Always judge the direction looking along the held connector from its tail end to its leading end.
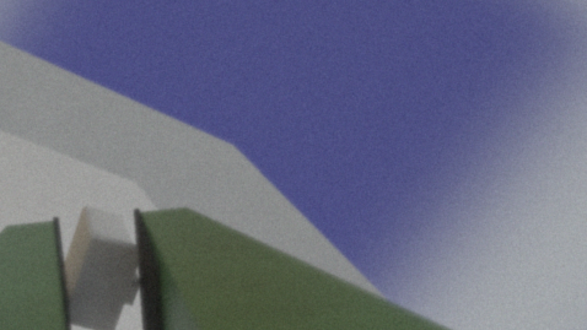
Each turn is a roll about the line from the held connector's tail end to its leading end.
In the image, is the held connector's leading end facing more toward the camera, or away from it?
away
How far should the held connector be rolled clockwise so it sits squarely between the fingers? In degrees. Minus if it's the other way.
-23
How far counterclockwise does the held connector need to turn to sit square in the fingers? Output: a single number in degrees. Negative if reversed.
23
